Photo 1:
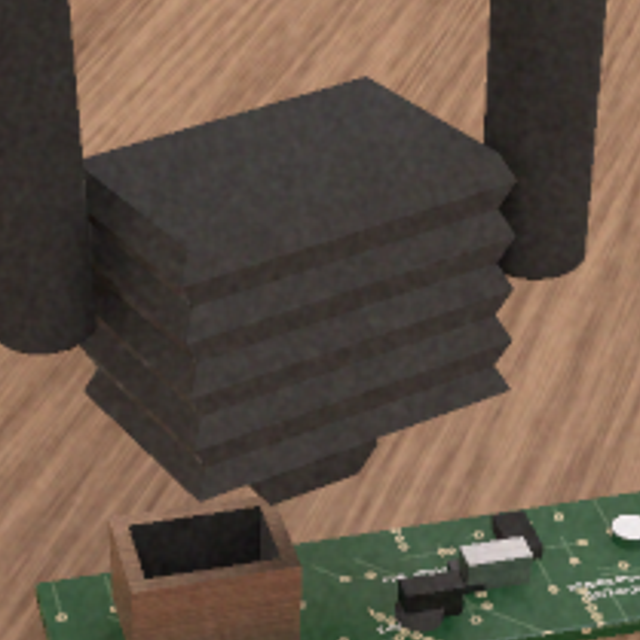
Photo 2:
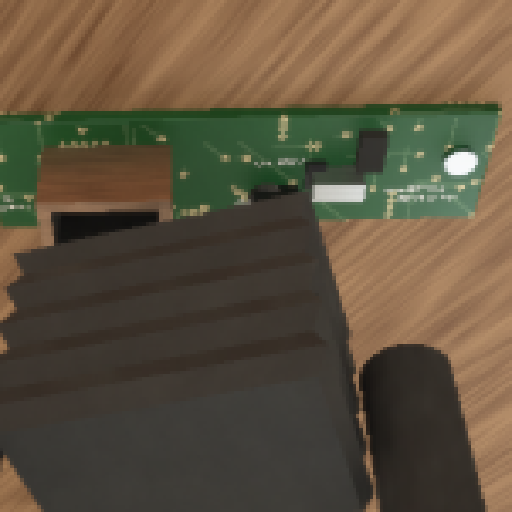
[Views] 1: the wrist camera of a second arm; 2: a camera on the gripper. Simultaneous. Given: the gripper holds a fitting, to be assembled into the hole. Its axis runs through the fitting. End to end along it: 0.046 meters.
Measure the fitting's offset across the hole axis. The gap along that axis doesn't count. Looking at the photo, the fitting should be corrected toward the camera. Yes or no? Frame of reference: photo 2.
No

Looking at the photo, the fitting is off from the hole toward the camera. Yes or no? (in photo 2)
Yes

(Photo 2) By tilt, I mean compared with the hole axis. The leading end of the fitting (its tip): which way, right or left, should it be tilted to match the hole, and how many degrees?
Left, 2.4°

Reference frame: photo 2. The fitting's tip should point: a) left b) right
a

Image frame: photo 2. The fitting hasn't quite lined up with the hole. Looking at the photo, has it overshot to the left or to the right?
It has overshot to the right.

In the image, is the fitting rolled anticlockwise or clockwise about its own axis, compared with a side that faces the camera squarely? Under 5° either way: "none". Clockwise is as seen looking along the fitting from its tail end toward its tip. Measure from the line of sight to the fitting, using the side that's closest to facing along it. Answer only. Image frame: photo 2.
Anticlockwise

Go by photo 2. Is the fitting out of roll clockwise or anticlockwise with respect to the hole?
Anticlockwise

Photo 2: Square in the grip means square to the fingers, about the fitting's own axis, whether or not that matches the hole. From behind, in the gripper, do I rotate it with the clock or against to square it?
with

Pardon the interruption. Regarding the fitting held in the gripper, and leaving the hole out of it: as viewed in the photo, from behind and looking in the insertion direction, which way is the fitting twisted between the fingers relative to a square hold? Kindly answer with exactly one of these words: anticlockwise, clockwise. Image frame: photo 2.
anticlockwise

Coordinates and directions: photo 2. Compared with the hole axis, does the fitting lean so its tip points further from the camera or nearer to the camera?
Further

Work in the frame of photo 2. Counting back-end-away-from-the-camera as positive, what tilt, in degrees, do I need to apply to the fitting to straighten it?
5.2 degrees

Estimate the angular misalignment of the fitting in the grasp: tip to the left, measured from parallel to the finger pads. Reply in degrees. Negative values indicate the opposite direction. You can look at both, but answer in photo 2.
-0.9

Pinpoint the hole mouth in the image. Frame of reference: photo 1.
(203, 541)

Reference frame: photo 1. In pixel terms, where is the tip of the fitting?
(298, 475)

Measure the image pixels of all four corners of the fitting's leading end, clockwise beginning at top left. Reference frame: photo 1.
(239, 477), (325, 446), (358, 474), (270, 506)

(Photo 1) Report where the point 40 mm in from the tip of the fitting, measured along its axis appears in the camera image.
(285, 204)

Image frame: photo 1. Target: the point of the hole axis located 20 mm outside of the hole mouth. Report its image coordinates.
(202, 421)

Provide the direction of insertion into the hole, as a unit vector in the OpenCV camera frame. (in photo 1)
[0.01, 0.74, 0.67]

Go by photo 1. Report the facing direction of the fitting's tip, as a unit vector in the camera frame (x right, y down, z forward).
[0.07, 0.79, 0.60]

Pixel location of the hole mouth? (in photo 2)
(106, 234)

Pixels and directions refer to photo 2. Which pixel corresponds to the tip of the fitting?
(188, 239)

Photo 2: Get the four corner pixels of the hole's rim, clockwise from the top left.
(50, 212), (158, 210), (160, 255), (56, 257)

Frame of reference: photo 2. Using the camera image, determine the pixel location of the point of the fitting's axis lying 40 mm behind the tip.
(184, 436)

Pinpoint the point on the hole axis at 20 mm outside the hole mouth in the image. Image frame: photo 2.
(102, 326)

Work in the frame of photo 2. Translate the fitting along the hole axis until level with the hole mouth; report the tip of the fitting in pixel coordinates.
(187, 216)

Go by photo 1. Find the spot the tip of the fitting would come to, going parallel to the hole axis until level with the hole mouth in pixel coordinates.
(297, 507)

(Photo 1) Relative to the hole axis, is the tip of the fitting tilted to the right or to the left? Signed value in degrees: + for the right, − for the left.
3.4

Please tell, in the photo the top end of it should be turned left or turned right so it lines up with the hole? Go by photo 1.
right

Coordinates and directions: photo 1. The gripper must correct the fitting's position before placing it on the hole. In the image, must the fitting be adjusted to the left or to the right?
To the left

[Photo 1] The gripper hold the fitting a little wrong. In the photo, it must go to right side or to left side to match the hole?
Left side
